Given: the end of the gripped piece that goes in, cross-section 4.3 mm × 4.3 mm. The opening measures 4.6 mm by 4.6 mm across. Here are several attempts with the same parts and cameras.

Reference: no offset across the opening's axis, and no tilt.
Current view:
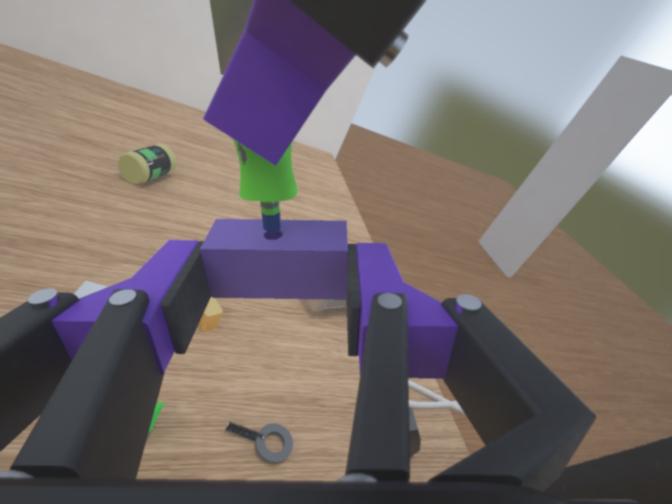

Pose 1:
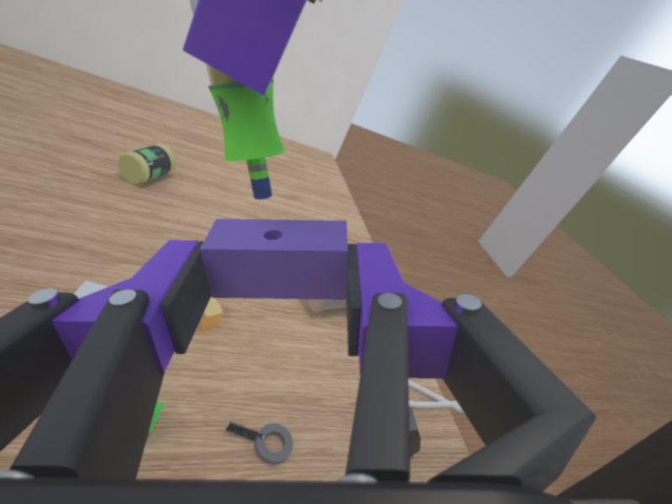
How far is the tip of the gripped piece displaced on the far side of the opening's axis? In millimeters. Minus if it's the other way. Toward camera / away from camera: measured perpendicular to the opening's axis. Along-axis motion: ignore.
0.4
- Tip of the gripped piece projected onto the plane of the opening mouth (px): (267, 234)

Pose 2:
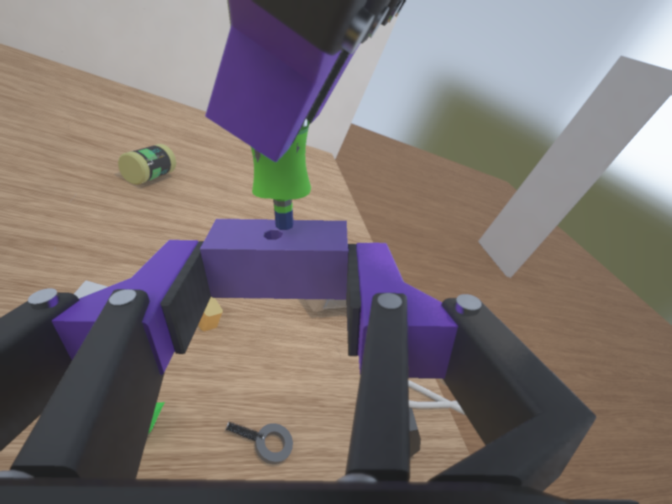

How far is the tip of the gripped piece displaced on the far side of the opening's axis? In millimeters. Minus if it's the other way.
-0.8
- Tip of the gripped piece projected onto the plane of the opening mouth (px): (285, 235)

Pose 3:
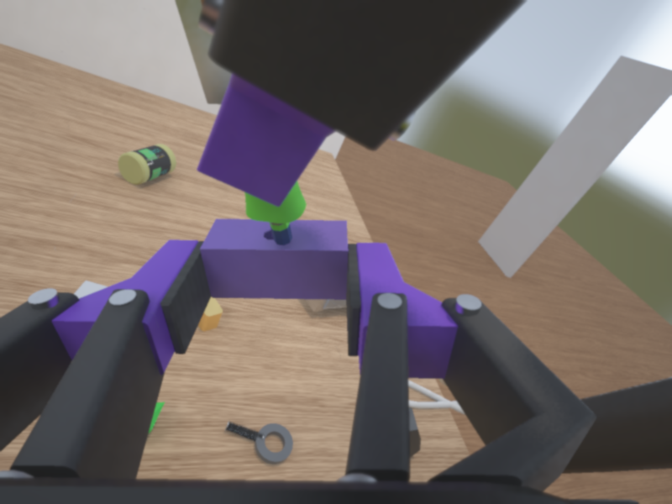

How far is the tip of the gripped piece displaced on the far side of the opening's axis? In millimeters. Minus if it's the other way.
-3.7
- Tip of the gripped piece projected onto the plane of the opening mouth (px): (283, 241)

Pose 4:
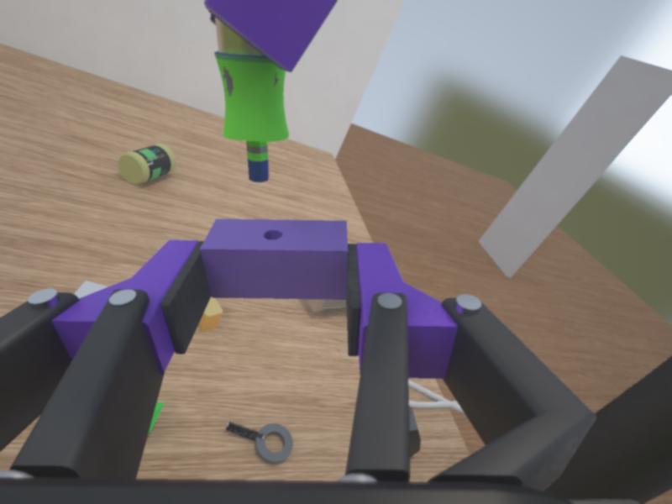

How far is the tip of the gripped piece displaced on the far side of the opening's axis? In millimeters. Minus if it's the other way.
-1.6
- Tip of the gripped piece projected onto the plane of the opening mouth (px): (265, 238)
